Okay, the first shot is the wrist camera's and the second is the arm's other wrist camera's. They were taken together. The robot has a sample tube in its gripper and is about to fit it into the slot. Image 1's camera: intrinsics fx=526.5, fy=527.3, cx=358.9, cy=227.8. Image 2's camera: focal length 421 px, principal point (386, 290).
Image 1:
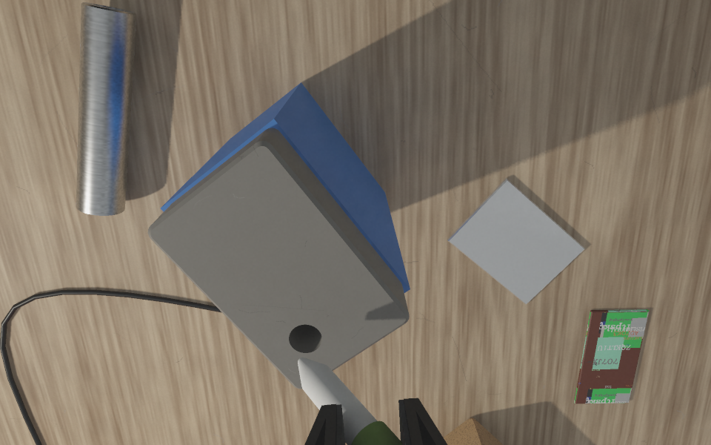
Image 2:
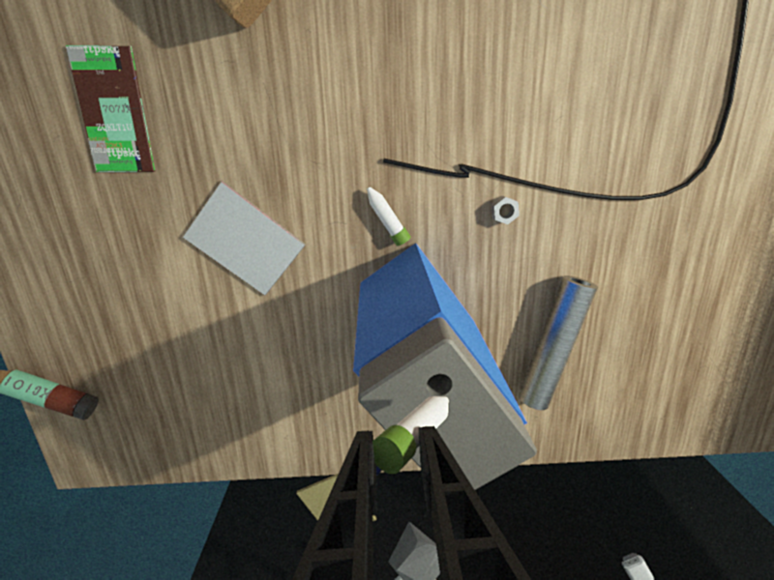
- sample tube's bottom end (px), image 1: (301, 360)
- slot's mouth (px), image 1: (305, 338)
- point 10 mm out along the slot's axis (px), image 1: (303, 357)
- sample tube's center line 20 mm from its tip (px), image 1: (337, 403)
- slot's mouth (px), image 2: (439, 385)
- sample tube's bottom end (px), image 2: (445, 399)
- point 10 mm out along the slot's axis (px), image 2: (443, 399)
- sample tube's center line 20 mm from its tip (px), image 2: (421, 422)
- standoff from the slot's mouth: 11.0 mm
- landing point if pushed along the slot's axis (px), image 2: (441, 383)
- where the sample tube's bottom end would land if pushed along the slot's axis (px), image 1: (303, 340)
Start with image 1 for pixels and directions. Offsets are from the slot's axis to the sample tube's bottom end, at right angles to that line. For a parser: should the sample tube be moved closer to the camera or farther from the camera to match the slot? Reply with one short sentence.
It should be moved closer to the camera.
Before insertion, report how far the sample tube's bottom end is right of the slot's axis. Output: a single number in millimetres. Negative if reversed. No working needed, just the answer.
-0.5
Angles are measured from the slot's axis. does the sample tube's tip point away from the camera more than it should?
no
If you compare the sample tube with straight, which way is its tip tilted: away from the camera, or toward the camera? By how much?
Toward the camera, 3.9 degrees
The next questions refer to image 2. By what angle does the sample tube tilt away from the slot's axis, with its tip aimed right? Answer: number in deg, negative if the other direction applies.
30.0
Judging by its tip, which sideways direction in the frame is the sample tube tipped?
Right
